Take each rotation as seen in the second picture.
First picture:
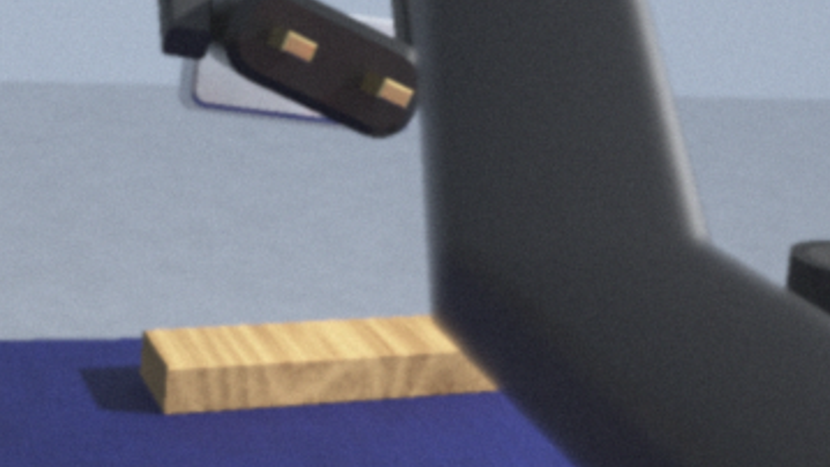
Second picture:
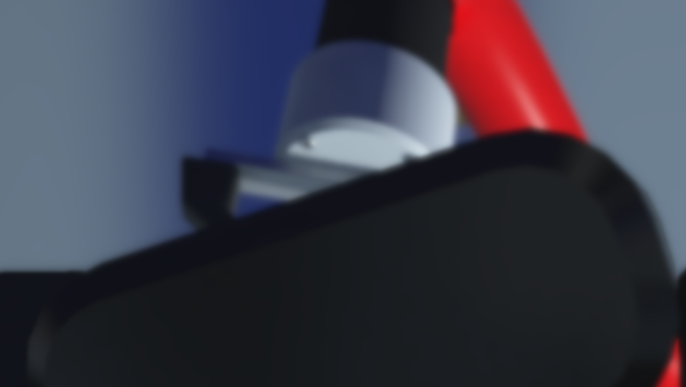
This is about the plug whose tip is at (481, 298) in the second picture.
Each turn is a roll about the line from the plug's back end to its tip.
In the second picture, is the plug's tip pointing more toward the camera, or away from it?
away
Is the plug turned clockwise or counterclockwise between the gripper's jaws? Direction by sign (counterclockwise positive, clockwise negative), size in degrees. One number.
+17.1
